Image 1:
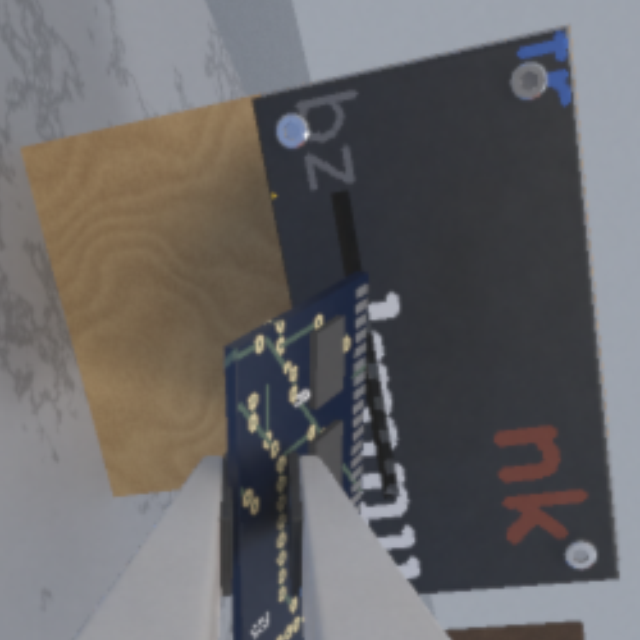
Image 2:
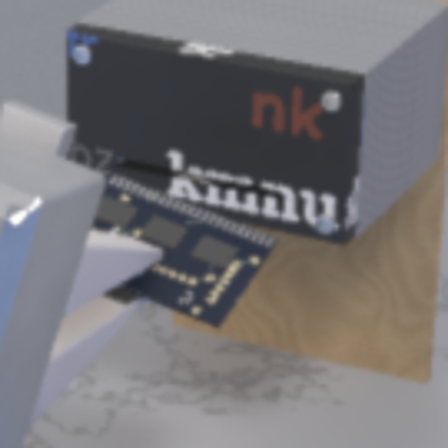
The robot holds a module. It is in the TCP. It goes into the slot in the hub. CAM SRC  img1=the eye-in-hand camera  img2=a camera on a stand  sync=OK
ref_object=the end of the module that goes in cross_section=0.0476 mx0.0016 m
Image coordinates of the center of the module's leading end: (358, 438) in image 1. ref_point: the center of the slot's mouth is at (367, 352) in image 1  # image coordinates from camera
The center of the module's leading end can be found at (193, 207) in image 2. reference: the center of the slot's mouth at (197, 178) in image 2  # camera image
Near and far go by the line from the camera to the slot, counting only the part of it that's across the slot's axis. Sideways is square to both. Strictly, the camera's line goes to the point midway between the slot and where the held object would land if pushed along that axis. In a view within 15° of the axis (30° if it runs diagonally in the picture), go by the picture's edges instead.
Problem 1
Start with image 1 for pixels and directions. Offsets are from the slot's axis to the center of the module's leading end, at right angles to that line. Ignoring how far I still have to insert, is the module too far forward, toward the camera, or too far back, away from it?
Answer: It's too far back.
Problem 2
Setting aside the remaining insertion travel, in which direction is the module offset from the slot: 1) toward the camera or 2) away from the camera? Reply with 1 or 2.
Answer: 2
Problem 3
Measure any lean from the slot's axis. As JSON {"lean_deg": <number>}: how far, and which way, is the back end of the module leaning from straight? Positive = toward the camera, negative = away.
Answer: {"lean_deg": -9}
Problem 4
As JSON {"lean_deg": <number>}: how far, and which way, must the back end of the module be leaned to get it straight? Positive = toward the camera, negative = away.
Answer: {"lean_deg": 9}
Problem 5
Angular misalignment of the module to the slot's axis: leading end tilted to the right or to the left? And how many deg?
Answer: right, 11°
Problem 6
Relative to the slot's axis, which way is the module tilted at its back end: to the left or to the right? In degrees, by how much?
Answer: left, 11°
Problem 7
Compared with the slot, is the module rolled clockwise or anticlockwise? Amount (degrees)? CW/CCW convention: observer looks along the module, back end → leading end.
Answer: clockwise, 12°
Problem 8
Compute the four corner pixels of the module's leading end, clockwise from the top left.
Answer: (357, 274), (368, 275), (359, 583), (349, 580)
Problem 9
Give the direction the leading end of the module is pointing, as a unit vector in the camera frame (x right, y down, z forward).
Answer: [0.46, -0.40, 0.79]
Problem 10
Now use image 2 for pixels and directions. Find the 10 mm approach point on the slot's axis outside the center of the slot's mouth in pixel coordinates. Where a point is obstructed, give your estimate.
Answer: (181, 191)
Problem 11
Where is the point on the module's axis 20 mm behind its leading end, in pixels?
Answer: (160, 252)
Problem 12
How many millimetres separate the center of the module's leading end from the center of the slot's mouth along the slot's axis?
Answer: 19 mm
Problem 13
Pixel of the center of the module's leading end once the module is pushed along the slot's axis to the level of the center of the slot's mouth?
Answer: (224, 182)
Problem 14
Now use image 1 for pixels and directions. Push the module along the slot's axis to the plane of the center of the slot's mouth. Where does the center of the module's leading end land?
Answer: (377, 400)
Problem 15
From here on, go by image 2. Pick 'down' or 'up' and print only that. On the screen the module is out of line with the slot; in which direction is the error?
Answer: down
